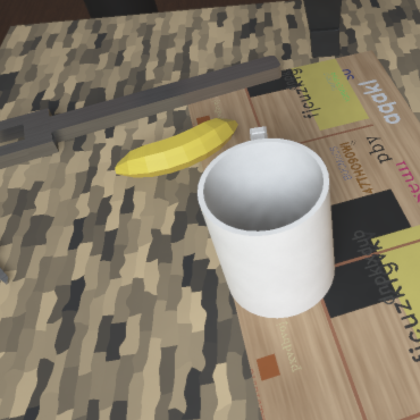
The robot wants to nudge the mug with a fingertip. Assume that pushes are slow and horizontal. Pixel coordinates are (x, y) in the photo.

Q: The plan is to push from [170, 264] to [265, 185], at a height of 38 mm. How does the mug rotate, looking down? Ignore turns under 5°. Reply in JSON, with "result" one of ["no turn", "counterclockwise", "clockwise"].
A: {"result": "clockwise"}
